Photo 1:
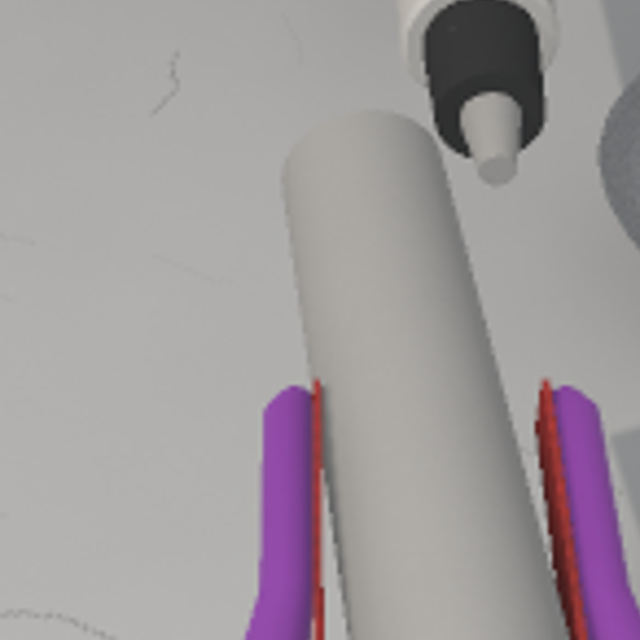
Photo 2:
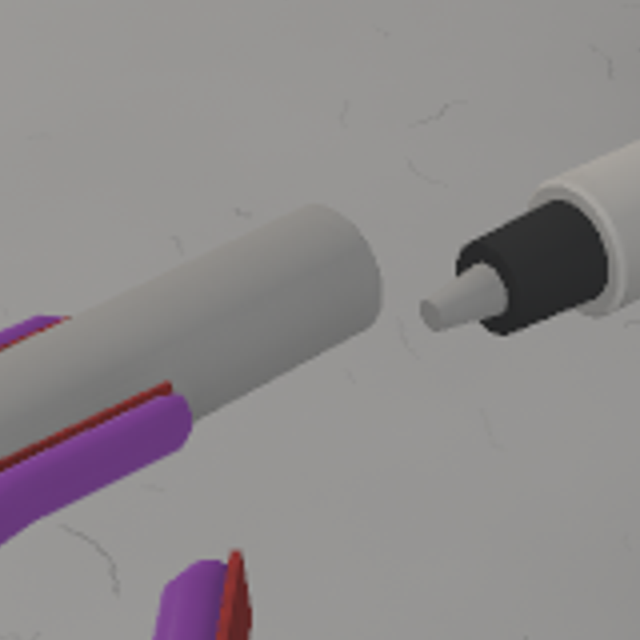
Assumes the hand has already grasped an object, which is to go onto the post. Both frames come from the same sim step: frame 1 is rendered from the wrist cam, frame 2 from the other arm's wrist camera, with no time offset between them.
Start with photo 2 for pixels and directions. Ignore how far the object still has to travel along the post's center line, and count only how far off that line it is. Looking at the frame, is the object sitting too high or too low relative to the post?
Too high

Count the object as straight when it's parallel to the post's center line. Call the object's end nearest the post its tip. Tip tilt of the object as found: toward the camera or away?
As found, the tip is tilted 5° away from the camera.

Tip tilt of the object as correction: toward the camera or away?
As correction, the tip should be tilted 5° toward the camera.

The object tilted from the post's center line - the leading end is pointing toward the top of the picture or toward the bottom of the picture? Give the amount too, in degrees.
Up, 3°

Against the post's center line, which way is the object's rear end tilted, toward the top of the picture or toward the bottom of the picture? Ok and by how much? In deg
Down, 3°

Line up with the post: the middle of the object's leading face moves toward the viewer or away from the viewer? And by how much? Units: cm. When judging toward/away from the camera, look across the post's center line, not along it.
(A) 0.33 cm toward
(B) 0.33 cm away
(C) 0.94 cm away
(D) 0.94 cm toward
D

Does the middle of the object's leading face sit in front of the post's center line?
No
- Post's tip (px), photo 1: [497, 171]
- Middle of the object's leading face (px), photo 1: [362, 172]
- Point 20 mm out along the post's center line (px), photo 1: [519, 324]
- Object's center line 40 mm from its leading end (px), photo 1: [433, 521]
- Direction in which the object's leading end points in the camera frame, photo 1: [-0.10, -0.65, 0.75]
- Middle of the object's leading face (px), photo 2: [335, 267]
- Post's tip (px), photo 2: [430, 316]
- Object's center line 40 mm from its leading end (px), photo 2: [31, 422]
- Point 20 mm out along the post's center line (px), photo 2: [275, 388]
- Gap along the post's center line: 0.25 cm
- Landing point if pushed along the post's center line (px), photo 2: [354, 259]
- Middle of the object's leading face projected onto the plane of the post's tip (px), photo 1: [361, 155]

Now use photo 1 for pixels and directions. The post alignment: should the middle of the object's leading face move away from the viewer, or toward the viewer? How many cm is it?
Away, 0.34 cm

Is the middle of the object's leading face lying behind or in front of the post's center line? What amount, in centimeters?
In front, 0.34 cm
